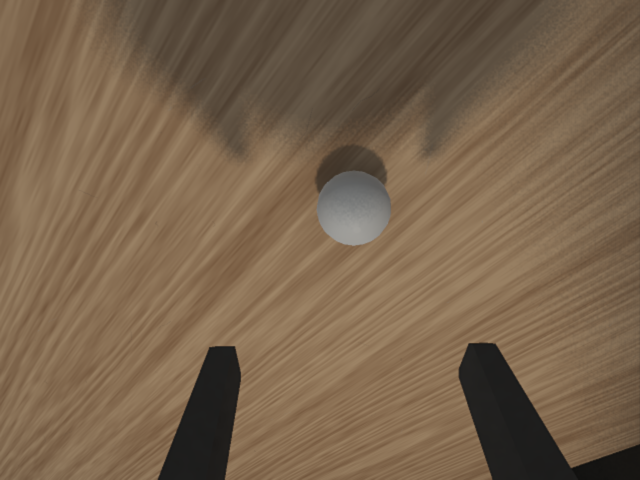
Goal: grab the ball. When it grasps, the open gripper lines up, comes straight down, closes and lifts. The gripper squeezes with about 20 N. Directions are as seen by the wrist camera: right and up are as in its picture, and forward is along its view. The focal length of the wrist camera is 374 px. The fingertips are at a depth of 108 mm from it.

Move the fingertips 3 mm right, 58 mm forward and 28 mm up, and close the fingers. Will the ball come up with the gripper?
No.

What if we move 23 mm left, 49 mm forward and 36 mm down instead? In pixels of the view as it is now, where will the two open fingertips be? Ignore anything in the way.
(207, 409) and (363, 406)

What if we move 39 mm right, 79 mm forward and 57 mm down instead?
(350, 424) and (480, 422)
